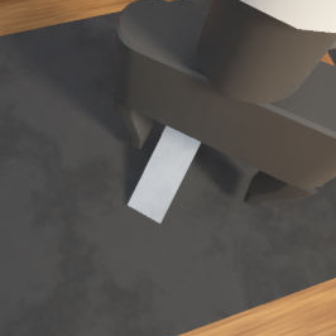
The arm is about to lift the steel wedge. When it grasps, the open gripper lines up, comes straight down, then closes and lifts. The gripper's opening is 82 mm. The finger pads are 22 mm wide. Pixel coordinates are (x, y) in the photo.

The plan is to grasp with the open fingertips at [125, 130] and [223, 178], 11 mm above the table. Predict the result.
It's held firmly, and lifts cleanly.
